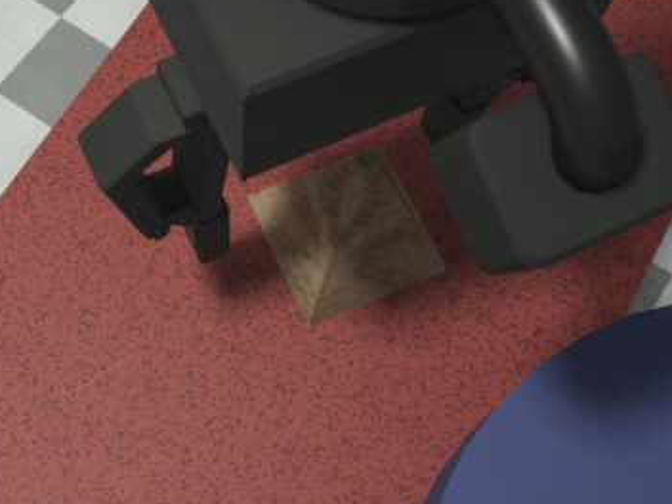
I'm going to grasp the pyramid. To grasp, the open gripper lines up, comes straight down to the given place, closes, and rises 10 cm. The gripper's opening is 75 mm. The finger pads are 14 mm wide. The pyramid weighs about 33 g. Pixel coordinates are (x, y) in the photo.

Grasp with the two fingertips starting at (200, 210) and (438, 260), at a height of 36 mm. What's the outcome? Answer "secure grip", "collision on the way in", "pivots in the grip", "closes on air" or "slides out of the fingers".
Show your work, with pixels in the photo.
Way in: clear.
The fingers overlap it by 5 mm from their tips.
They meet a corner or a slope.
That's too steep for friction to hold.
Answer: slides out of the fingers
